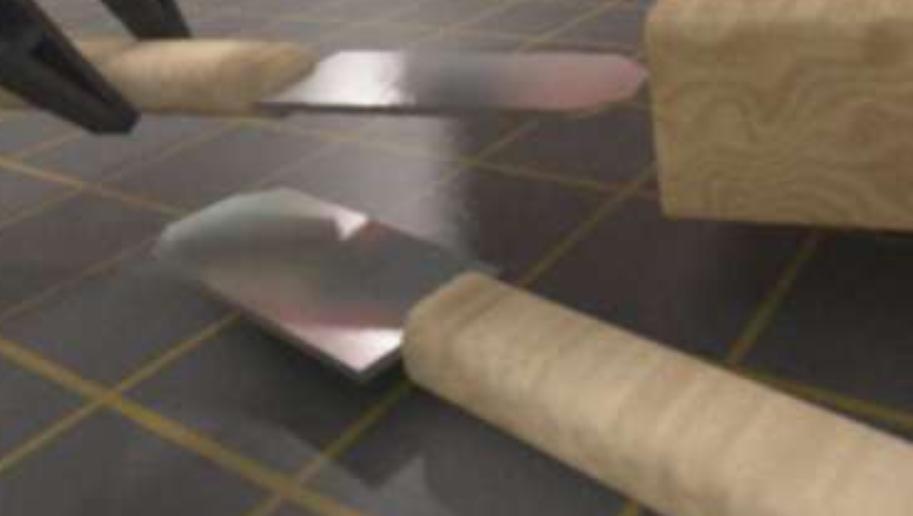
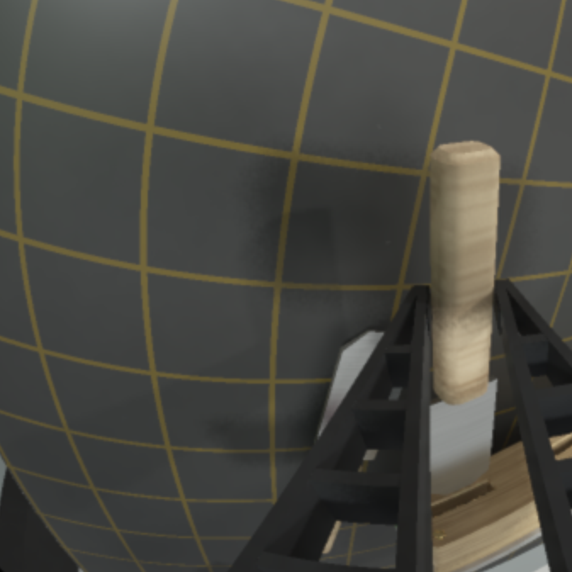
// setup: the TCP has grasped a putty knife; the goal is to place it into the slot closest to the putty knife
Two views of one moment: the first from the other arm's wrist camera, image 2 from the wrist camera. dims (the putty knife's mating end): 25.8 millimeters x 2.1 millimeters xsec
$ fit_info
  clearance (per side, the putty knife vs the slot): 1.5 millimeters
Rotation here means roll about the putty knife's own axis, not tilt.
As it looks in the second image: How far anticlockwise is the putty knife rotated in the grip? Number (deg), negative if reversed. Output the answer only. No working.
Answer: 28.0
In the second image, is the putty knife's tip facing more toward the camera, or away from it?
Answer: Away
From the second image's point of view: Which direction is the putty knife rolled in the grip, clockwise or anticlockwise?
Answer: Anticlockwise
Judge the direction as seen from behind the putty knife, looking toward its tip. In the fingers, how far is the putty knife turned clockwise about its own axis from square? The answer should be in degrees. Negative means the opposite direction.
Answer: -28.0
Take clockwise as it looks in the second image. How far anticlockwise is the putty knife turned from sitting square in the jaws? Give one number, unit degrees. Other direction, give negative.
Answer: 28.0
